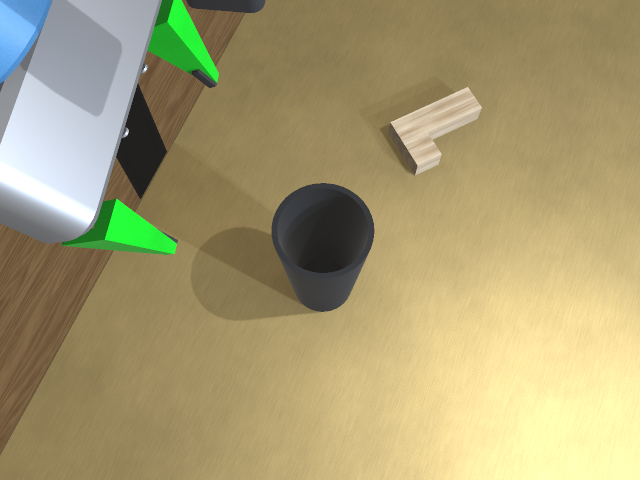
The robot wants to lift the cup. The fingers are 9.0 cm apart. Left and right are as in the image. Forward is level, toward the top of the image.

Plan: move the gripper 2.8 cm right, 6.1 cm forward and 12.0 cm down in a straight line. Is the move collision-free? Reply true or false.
true
